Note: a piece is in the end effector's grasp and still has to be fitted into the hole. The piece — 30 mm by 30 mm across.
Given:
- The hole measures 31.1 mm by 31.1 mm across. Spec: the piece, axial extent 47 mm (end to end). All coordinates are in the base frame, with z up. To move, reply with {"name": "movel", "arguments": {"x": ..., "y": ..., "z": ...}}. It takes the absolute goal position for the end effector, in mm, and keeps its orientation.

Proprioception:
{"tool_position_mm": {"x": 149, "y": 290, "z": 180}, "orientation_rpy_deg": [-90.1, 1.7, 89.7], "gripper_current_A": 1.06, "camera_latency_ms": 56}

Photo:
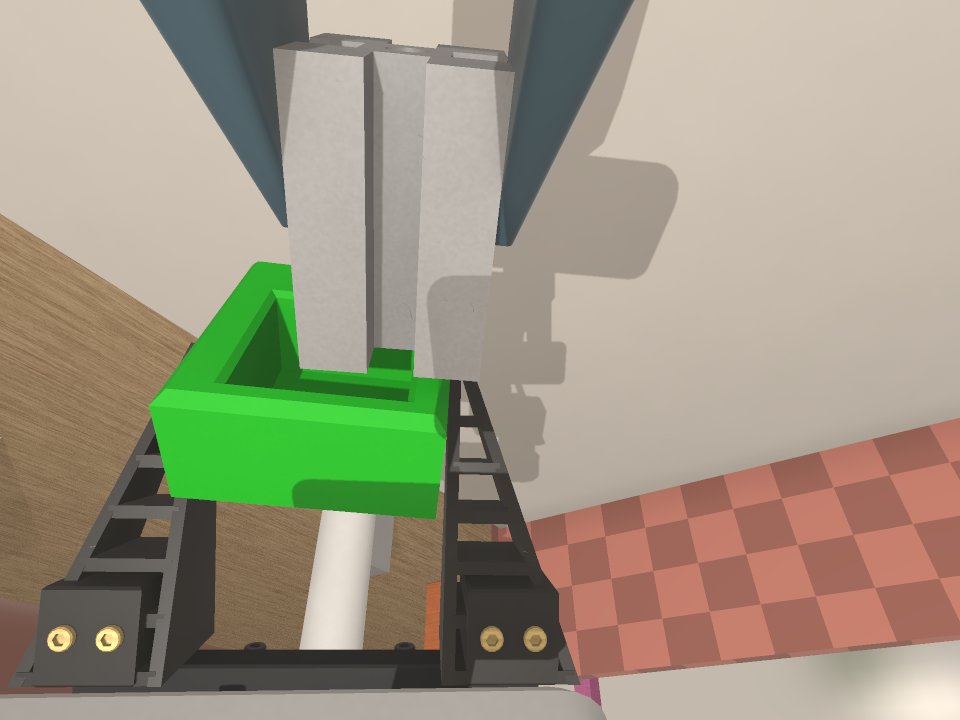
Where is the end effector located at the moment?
{"x": 149, "y": 290, "z": 180}
